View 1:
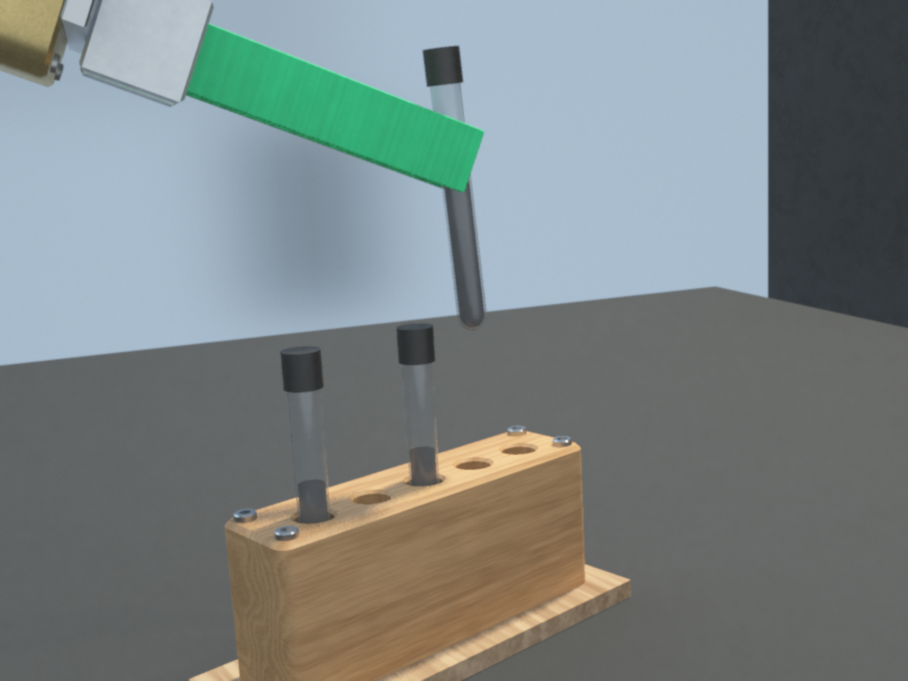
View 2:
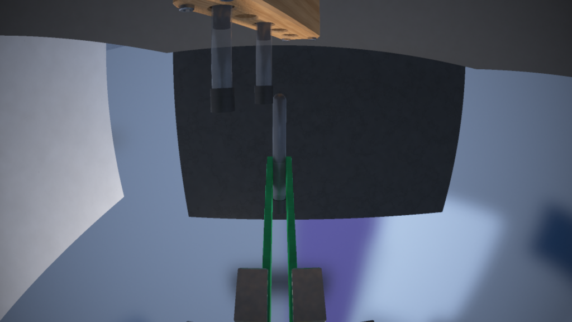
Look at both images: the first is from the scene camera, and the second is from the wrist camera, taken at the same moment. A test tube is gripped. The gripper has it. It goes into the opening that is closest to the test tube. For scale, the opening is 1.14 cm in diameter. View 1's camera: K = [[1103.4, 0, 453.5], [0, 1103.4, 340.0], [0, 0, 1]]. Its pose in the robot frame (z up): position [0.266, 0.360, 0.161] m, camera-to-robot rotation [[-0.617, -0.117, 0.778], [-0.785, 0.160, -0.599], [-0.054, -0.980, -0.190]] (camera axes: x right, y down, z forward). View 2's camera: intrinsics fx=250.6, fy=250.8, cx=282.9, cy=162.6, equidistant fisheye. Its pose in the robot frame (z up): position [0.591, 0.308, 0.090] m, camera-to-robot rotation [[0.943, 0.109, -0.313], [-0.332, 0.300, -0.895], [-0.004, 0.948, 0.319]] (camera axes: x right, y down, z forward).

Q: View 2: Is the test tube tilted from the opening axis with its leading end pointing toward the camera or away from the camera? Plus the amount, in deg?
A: Away, 4°
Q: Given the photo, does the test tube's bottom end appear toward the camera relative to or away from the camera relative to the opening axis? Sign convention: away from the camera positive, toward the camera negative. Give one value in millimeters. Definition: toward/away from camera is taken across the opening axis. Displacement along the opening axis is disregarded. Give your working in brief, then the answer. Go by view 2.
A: View 2: leading end at (279, 93), opening at (278, 30)
View 1: leading end at (473, 329), opening at (473, 463)
Let g be the gap along the axis, d the offset away from view 2's camera, and s the offset to the right in view 2
s ≈ 0.9 mm
In view 2 it looks 42.7 mm out along the axis: 0.98 g + 0.2 d = 42.7
In view 1 it looks 2.5 mm across the axis (right is positive): 0.95 d - 0.31 s = 2.5
Solving: g = 43.0 mm, d = 2.9 mm
=> +2.9
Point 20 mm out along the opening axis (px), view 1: (469, 402)
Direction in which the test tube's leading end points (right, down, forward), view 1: [0.12, 0.97, 0.21]
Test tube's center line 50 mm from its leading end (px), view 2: (279, 164)
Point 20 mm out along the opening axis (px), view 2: (278, 59)
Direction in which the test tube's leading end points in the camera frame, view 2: [0.01, -0.97, -0.25]
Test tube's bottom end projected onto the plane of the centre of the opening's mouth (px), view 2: (279, 31)
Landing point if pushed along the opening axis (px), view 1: (480, 461)
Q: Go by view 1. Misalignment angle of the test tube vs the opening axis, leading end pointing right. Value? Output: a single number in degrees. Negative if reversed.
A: +4
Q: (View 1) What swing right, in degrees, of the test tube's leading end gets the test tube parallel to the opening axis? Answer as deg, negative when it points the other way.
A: -4
